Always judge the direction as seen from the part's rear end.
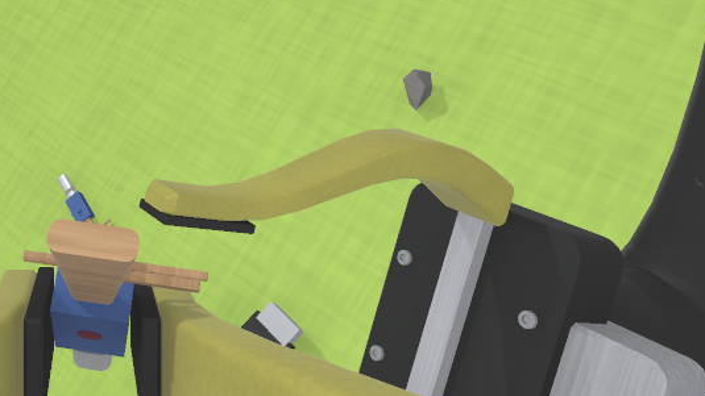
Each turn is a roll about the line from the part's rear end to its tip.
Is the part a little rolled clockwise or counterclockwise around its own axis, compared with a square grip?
clockwise
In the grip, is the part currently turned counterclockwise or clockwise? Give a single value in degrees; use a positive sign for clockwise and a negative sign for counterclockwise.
+8
